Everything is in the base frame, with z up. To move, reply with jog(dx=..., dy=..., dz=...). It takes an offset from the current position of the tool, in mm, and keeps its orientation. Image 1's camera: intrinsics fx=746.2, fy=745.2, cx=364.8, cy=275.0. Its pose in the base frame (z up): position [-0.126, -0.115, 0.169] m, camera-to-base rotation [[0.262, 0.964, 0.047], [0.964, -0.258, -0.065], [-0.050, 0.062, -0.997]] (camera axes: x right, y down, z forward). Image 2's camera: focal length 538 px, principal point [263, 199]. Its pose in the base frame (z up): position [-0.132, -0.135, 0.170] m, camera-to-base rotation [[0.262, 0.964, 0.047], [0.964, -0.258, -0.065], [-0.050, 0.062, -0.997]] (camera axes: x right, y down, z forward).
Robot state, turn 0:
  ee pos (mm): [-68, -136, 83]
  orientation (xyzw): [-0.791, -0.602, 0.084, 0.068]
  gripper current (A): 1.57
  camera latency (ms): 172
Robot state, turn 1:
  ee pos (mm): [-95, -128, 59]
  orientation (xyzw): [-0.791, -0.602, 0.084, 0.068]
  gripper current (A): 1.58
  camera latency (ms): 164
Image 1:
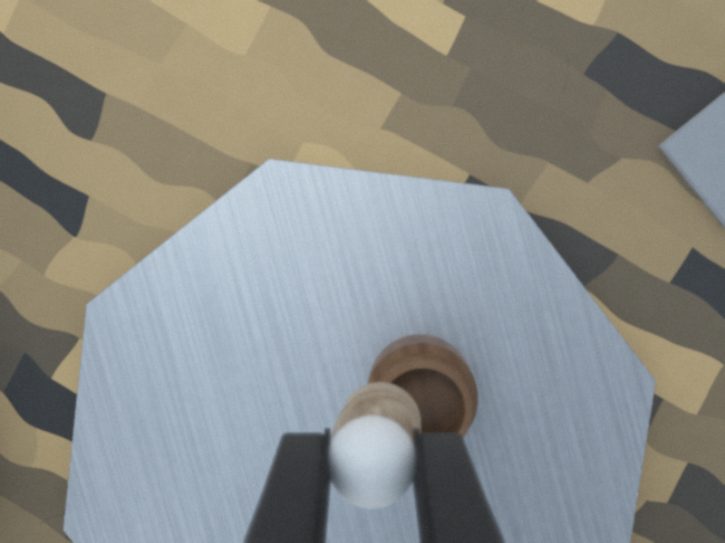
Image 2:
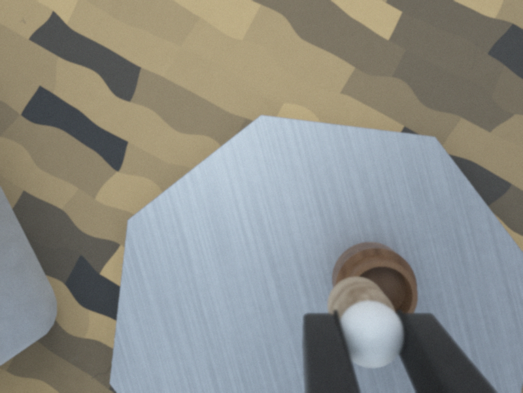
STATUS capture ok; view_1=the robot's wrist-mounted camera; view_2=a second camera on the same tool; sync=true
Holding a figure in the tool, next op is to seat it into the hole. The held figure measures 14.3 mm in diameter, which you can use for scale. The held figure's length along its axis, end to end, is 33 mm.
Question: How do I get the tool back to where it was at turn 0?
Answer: jog(dx=27, dy=-8, dz=24)
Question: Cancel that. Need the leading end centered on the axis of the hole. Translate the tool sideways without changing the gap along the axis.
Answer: jog(dx=2, dy=8, dz=0)
